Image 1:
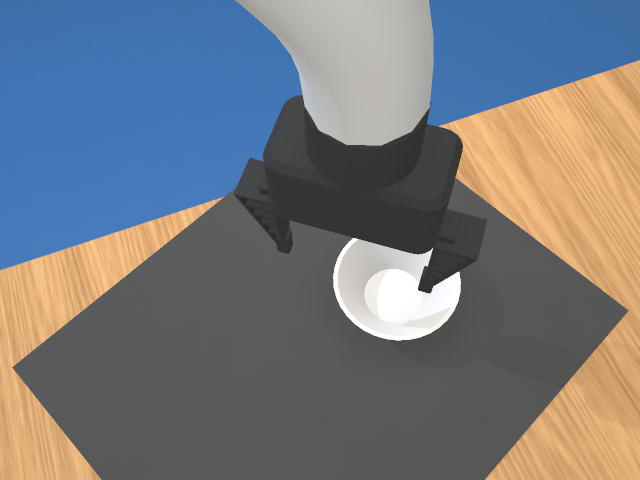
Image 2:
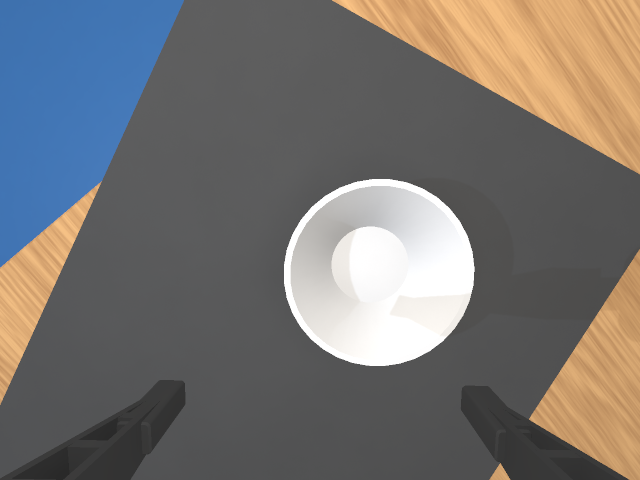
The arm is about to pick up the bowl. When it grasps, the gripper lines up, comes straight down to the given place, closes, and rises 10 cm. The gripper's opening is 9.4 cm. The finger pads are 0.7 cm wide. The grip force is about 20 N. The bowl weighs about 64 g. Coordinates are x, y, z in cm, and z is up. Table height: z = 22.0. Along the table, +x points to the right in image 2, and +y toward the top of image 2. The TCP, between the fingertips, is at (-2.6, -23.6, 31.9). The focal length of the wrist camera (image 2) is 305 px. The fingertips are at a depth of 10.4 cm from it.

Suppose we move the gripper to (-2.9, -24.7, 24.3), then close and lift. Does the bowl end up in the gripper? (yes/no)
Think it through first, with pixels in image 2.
Open fingertips: (238, 334) and (397, 337)
Their height above the table: 2.3 cm
Way in: a finger hits the bowl at (418, 352).
Answer: no
